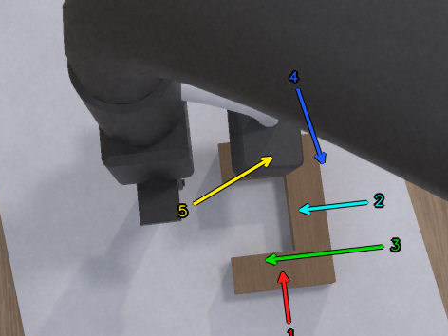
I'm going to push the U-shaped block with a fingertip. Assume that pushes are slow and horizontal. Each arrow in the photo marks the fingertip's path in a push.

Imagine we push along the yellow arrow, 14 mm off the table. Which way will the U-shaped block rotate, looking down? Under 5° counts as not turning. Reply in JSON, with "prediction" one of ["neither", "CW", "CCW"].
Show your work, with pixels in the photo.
The push goes from (194, 203) to (270, 158).
In the photo, it goes mostly right.
The center of mass is at (284, 212).
The push's line passes above the center of mass.
Pushing right, above the center of mass, turns it clockwise.
Answer: {"prediction": "CW"}
